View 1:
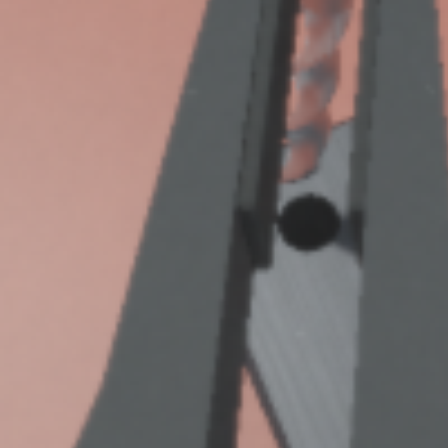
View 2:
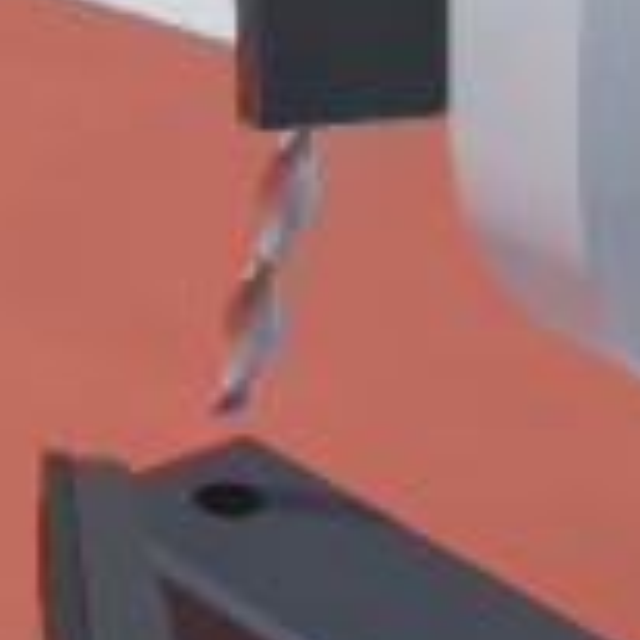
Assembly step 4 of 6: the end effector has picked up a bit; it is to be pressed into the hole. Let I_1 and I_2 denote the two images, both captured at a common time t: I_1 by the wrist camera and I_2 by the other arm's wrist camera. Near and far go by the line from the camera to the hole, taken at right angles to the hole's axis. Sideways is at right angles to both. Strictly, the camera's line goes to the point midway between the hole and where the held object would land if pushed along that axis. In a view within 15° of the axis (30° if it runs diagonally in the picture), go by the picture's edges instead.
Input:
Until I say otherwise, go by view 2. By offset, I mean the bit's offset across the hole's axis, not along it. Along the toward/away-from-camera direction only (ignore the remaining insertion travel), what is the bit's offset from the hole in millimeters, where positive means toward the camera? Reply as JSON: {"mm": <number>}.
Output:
{"mm": -2.5}

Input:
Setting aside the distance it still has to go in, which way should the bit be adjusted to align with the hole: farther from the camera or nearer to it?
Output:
Nearer

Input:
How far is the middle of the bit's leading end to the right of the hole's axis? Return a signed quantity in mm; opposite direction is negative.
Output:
-0.8

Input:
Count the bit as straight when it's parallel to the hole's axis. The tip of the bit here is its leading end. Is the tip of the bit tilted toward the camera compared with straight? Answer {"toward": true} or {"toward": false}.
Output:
{"toward": true}

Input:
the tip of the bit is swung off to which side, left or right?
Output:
left

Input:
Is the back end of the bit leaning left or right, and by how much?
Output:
Right, 11°
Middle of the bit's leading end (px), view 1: [298, 171]
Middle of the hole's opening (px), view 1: [308, 222]
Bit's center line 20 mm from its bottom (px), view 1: [309, 99]
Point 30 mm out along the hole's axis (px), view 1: [272, 118]
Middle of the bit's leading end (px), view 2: [227, 406]
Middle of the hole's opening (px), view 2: [230, 499]
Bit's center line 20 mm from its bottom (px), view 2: [272, 235]
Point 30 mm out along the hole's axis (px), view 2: [243, 244]
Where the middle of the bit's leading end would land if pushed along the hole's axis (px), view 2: [223, 488]
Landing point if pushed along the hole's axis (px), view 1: [309, 203]

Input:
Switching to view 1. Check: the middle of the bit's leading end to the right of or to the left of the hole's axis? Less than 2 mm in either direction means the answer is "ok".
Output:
ok

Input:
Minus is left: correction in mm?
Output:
-0.9 mm
